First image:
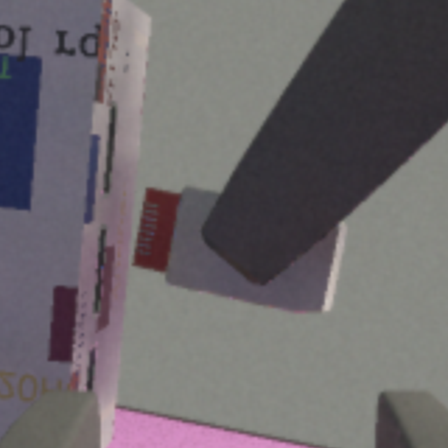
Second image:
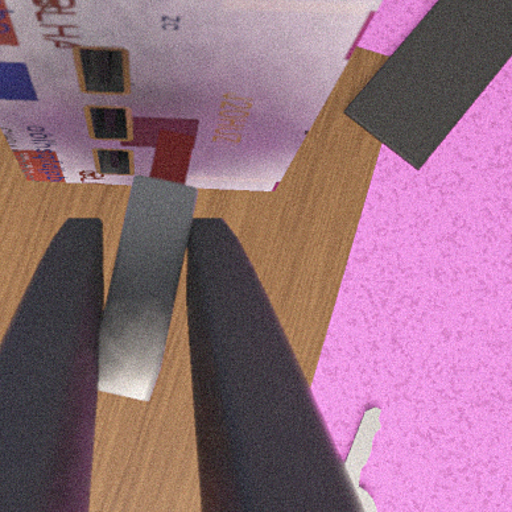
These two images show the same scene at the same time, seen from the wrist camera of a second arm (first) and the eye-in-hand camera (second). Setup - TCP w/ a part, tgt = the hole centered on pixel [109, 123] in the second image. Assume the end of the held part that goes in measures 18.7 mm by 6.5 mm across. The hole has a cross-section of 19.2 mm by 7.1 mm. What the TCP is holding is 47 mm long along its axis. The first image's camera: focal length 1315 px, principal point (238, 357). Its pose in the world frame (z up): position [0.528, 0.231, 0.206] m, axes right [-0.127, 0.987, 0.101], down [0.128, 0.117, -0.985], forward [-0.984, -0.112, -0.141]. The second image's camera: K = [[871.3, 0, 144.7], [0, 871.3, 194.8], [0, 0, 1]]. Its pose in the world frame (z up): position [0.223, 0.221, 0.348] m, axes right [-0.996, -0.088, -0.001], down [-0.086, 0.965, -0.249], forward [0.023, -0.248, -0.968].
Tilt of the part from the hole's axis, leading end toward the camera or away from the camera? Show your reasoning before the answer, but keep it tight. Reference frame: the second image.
If it were straight, the part would be seen about 72° from end-on
It's seen about 77° from end-on
Its tail end leans 77 - 72 = 5° away from the camera, so its leading end points toward the camera
Answer: Toward

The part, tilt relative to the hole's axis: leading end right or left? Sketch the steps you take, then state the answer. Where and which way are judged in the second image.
Leading end at (176, 143)
30 mm back along its center line: (142, 298)
If it were straight, that would be at (170, 301)
The difference has a component of 27.6 px left
At about 5.46 px/mm, that's 27.6 / 5.46 = 5.1 mm
Its tail end leans asin(5.1 / 30) = 10° that way, so its leading end points right
Answer: Right

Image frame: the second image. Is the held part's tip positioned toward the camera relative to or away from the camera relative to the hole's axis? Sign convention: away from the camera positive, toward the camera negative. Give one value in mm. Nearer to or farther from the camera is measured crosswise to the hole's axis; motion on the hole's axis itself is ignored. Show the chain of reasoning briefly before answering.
The second image: leading end at (176, 143), hole at (109, 123)
The first image: leading end at (143, 226), hole at (99, 271)
Let g be the gap along the axis, d the offset away from the second image's camera, and s the offset to the right in the second image
s ≈ 13.3 mm
In the second image it looks 2.9 mm out along the axis: 0.95 g + 0.32 d - 0.01 s = 2.9
In the first image it looks -11.5 mm across the axis (down is positive): 1.0 d - 0.07 s = -11.5
Solving: g = 6.8 mm, d = -10.6 mm
Answer: -10.6
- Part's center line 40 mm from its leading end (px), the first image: (305, 261)
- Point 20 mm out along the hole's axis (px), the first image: (186, 280)
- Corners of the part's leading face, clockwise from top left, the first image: (145, 187), (154, 188), (140, 264), (131, 265)
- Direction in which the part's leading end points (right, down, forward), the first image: [-0.95, -0.22, 0.22]
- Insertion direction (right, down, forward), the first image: [-0.99, -0.11, 0.07]
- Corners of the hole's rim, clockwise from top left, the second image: (89, 106), (125, 108), (127, 139), (94, 137)
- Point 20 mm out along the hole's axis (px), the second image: (103, 219)
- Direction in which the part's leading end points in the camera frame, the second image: [0.21, -0.96, 0.15]
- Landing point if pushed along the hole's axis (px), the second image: (177, 109)
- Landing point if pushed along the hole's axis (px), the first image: (114, 223)

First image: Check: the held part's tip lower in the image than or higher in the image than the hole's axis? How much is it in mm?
Higher, 11.3 mm

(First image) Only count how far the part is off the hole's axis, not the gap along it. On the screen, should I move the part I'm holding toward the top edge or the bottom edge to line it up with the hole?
bottom
